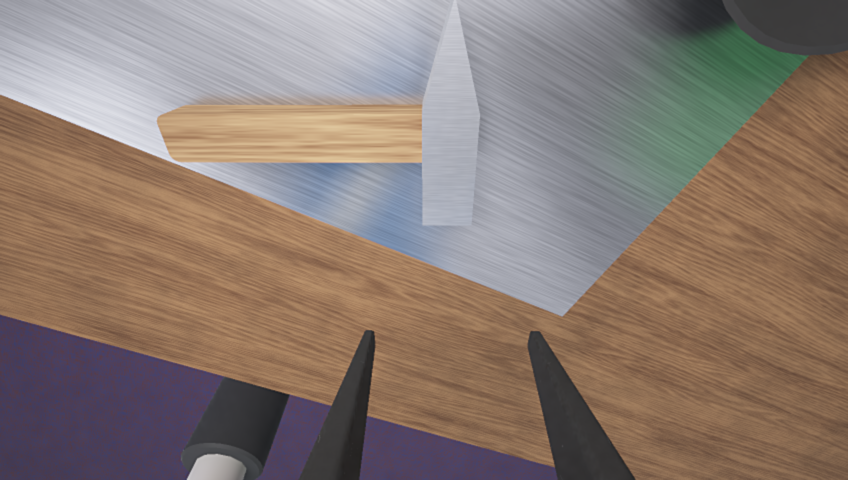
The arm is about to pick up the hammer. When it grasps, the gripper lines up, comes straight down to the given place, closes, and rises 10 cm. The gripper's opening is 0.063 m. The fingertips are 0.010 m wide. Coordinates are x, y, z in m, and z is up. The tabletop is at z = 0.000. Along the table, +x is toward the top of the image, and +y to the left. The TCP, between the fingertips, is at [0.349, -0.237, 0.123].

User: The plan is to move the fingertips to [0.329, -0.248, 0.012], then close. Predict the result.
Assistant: The fingers miss it, and close on air.

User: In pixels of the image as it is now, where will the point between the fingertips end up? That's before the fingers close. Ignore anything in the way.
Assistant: [456, 236]
